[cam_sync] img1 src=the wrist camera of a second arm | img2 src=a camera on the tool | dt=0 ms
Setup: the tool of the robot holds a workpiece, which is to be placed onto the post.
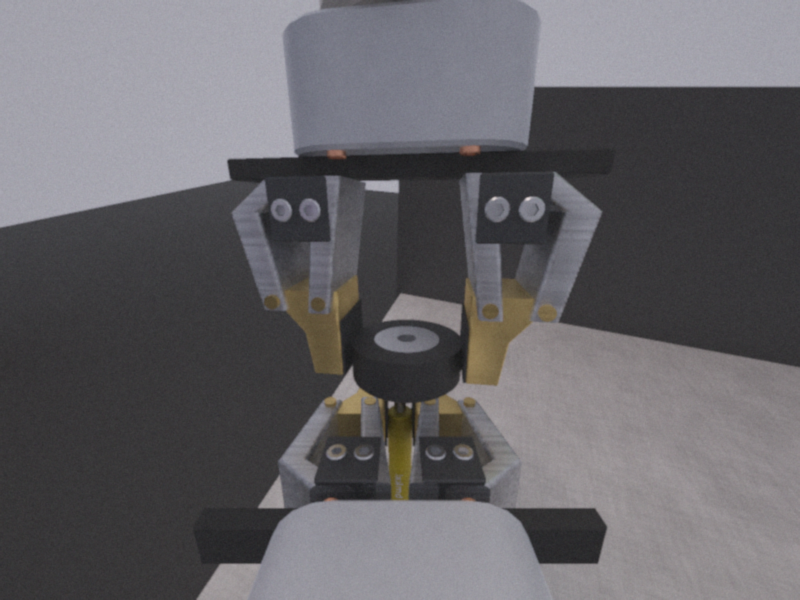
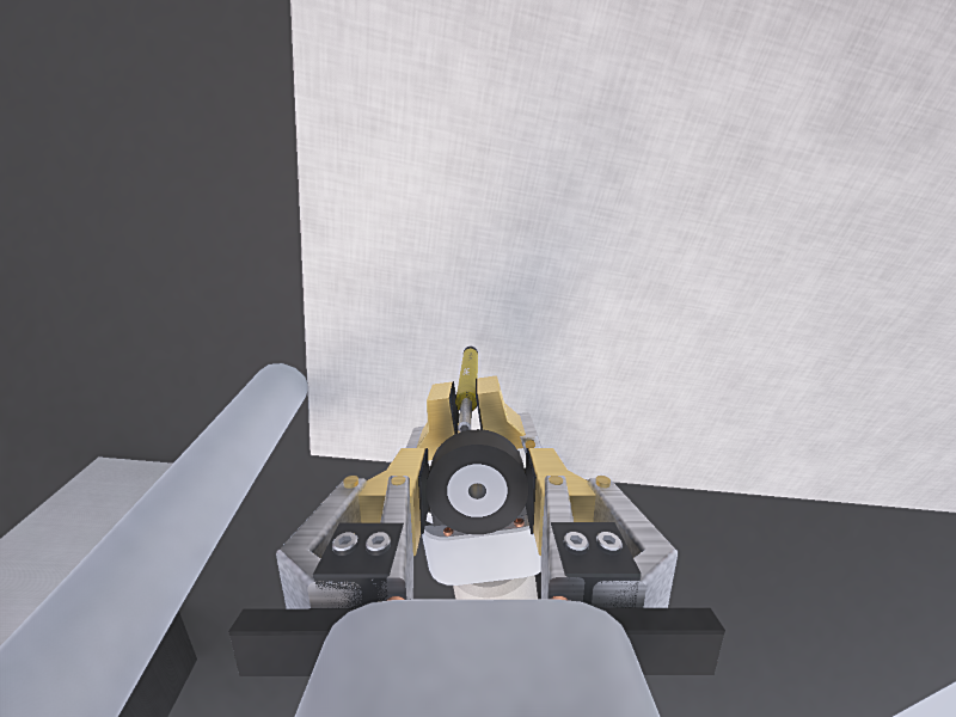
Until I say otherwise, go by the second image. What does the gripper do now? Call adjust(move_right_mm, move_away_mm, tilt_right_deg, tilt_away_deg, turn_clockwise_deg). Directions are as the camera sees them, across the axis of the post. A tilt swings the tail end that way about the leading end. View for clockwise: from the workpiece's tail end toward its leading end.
adjust(-5.6, -18.4, 0, -1, 0)
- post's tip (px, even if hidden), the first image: (399, 350)
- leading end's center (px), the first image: (406, 372)
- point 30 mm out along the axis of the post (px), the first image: (399, 280)
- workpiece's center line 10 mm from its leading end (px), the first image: (406, 346)
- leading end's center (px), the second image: (477, 471)
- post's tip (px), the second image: (464, 428)
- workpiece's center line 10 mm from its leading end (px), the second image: (477, 485)
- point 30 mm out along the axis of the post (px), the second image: (461, 468)
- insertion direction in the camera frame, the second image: [0.00, -0.23, 0.97]
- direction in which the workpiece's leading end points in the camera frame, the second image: [-0.01, -0.24, 0.97]
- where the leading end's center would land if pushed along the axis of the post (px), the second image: (477, 470)
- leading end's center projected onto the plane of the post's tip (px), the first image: (406, 373)
